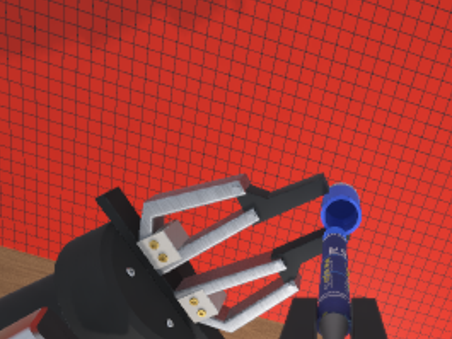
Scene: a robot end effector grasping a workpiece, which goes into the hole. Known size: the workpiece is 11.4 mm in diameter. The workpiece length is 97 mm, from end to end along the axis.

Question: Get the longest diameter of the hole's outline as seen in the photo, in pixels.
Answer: 34

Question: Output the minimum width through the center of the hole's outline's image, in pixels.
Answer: 32

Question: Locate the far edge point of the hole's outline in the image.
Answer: (341, 232)

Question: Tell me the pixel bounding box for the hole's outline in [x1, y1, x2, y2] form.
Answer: [324, 199, 358, 232]

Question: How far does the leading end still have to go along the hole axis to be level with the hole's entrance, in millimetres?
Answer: Can't tell exactly at this size: probably 0 to 9 mm. A closer look would settle it.

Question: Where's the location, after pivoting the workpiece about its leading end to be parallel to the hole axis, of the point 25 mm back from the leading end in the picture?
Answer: (334, 257)

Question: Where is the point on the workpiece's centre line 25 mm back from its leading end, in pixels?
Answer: (334, 257)

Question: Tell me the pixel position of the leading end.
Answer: (334, 237)

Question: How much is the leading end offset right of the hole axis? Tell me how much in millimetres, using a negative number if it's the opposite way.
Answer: -3

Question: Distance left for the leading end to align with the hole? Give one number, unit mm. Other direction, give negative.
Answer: -3

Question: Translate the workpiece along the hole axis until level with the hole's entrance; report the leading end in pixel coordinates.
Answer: (334, 236)

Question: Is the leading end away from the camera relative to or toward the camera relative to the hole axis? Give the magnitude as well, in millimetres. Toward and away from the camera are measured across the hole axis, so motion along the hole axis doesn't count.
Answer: 10 mm away

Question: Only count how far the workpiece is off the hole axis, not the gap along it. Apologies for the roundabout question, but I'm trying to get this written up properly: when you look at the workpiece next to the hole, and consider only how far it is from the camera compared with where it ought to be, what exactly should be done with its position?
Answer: Move it closer to the camera

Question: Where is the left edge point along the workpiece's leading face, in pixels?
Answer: (325, 237)

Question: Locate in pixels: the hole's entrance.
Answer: (341, 216)
